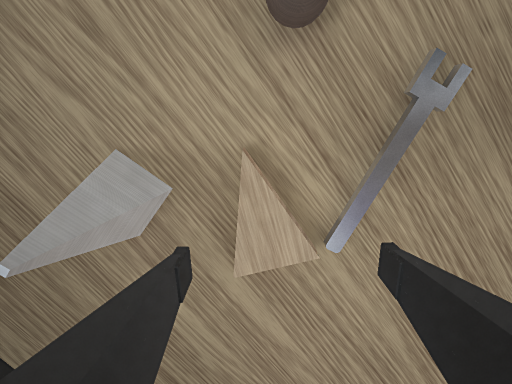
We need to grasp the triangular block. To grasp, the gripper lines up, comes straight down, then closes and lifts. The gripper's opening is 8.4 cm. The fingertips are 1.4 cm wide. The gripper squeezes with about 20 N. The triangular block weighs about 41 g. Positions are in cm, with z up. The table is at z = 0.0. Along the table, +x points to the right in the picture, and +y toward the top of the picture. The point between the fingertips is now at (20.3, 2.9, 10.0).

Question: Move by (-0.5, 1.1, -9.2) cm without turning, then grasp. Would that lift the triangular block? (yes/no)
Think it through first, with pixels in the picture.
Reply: Open fingertips: (212, 186) and (321, 184)
Their height above the table: 0.8 cm
Way in: clear.
The fingers overlap it by 1.1 cm from their tips.
Width at the pads: 2.6 cm
Once gripped, the pads press on it about 20° from head-on.
Weight: about 41 g
Center of mass: (265, 227), 3.4 cm horizontally from the middle of where it's gripped
The pads can hold that.
Answer: yes
